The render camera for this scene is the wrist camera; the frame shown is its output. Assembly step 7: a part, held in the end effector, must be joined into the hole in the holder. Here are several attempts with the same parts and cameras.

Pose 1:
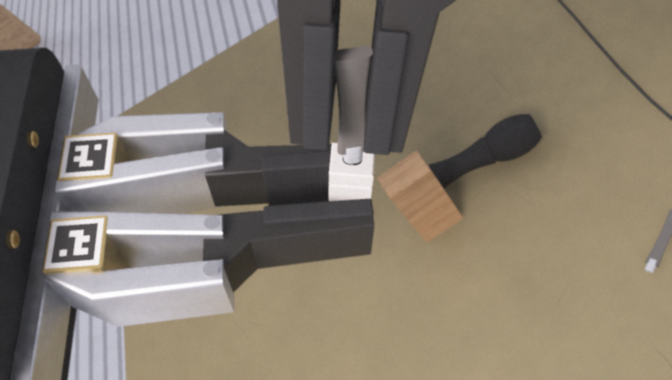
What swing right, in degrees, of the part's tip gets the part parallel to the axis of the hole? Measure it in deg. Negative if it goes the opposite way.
-2
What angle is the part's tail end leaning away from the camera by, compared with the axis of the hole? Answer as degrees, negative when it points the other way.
-5
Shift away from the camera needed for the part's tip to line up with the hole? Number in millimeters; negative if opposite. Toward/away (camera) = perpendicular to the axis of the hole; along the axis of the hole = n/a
+9.2
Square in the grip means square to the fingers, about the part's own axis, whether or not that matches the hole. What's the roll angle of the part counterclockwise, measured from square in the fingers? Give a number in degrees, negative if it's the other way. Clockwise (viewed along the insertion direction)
+13
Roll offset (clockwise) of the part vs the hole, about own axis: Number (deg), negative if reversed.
-12
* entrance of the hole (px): (352, 159)
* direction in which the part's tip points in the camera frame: [0.03, 0.43, 0.90]

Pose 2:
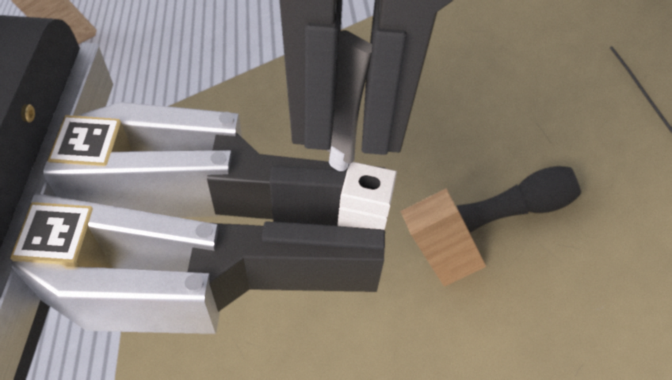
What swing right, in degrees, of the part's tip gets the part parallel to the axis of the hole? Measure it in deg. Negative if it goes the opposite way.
+2
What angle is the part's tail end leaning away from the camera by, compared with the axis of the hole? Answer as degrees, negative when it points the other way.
-1
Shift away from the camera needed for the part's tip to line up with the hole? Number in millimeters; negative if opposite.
-4.1
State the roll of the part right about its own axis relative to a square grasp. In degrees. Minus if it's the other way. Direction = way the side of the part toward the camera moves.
-31
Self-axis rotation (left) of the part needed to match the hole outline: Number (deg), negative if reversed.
-23
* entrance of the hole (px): (369, 182)
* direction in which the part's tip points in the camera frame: [-0.08, 0.53, 0.84]

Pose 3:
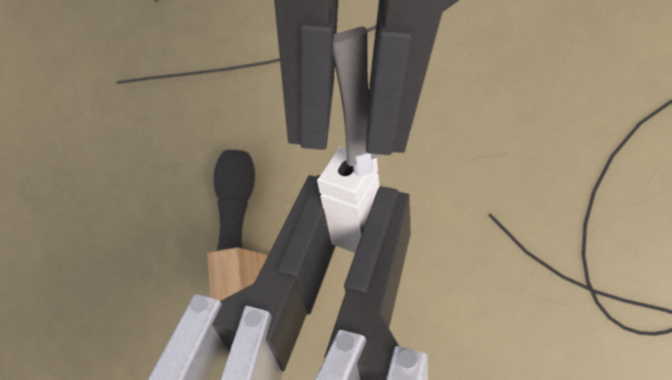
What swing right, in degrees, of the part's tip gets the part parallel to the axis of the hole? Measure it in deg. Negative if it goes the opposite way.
0
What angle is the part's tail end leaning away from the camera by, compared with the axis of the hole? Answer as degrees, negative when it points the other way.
0
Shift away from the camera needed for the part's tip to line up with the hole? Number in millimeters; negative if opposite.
+1.7
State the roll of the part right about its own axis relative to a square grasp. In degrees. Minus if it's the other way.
+22
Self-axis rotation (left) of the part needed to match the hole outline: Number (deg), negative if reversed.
-45
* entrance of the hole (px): (347, 168)
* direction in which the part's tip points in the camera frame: [0.11, 0.61, 0.79]

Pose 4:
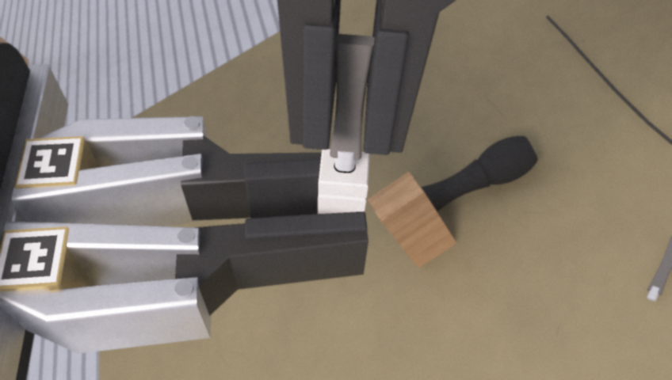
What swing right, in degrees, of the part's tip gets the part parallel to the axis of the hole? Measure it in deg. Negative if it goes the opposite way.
0
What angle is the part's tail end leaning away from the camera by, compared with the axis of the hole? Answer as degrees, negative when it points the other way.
0
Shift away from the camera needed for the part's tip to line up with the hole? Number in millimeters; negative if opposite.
0.0
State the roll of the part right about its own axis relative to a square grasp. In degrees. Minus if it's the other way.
0
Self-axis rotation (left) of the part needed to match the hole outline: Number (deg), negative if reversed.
0
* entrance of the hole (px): (344, 166)
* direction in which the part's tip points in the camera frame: [-0.04, 0.55, 0.83]

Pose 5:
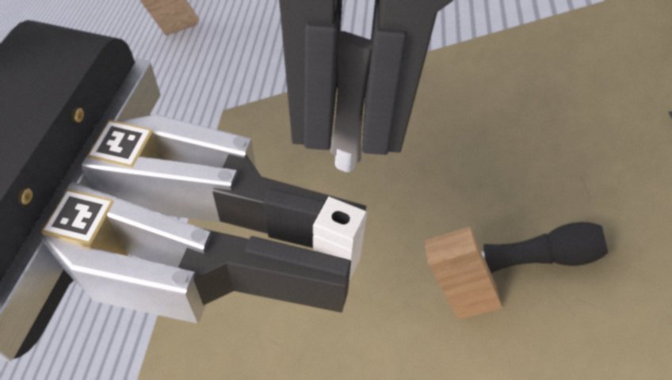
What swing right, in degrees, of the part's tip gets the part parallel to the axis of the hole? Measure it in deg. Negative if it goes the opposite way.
0
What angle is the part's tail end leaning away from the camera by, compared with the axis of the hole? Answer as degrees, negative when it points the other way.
0
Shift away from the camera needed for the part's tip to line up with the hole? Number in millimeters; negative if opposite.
+0.3
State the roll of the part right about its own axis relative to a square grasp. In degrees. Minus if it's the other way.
-20
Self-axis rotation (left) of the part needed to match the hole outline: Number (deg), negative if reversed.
0
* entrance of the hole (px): (340, 217)
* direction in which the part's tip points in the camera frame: [-0.04, 0.55, 0.83]

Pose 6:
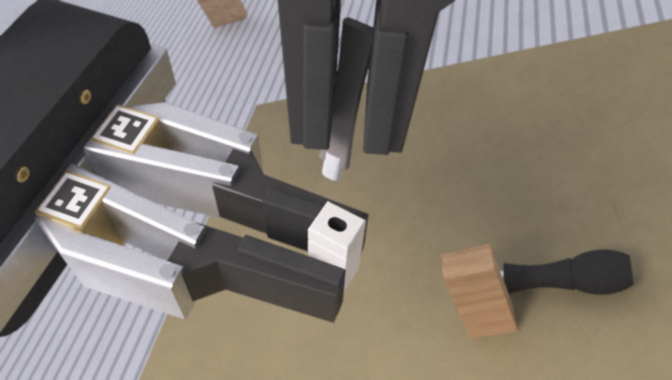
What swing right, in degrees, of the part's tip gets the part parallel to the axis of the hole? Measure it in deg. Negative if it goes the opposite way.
+6
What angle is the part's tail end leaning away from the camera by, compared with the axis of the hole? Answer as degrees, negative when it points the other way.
+11
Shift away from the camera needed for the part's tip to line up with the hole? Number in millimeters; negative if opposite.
-2.0
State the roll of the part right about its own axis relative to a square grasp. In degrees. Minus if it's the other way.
-25
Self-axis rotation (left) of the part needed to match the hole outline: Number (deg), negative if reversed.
0
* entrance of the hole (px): (337, 224)
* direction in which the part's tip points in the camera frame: [-0.14, 0.68, 0.72]

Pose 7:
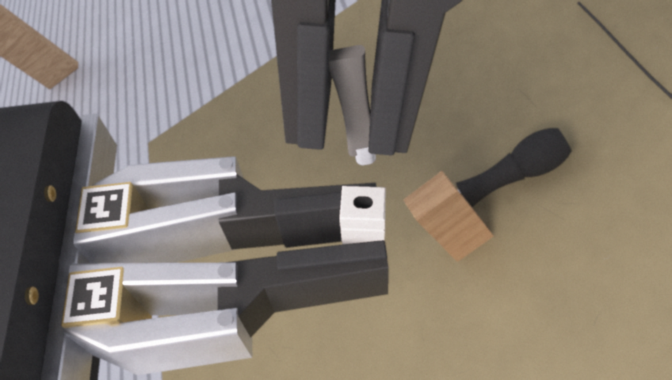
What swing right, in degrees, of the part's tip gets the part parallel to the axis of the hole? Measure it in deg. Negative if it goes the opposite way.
-5
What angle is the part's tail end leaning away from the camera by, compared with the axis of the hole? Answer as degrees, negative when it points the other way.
-5
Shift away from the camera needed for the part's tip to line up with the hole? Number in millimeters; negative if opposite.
-2.0
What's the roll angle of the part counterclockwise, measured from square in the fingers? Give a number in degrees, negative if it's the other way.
+11
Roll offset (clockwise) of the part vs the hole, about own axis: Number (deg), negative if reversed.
-10
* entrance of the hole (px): (363, 202)
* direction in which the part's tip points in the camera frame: [0.14, 0.44, 0.89]

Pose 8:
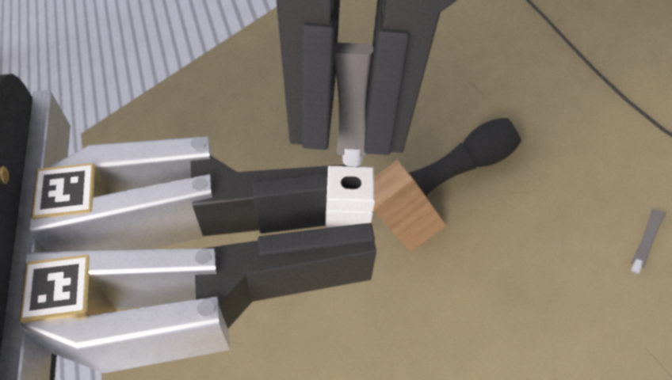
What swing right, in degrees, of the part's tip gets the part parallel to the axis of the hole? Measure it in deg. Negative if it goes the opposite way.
-3
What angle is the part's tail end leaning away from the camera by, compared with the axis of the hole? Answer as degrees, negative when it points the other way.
-3
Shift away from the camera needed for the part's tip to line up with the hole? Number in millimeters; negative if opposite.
-1.2
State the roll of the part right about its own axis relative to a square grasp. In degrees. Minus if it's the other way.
0
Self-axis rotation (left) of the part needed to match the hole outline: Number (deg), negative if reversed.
-4
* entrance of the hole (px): (351, 182)
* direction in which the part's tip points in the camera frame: [0.02, 0.47, 0.88]
